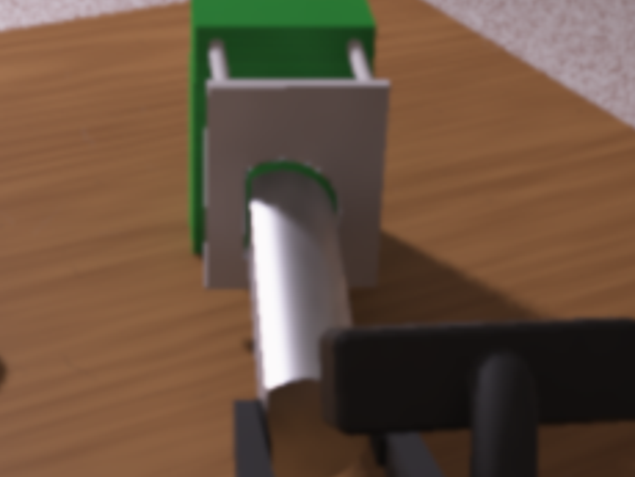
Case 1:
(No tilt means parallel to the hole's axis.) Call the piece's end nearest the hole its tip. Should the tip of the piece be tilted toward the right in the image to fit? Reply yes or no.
no
